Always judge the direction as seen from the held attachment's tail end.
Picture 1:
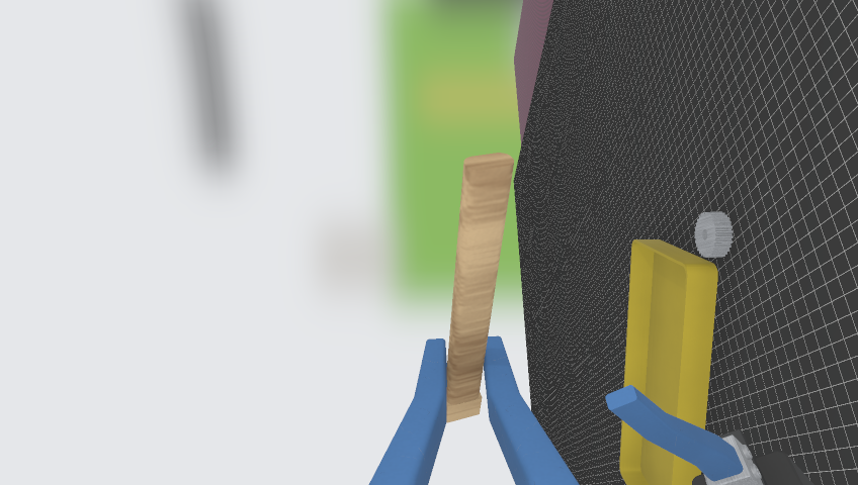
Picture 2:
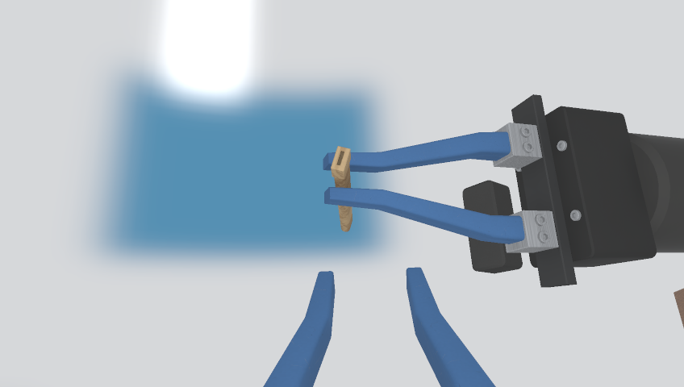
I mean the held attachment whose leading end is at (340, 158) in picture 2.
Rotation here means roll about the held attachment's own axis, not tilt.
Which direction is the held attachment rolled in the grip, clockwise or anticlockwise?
anticlockwise
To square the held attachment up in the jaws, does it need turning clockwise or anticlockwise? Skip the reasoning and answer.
clockwise
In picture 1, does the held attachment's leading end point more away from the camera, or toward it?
away
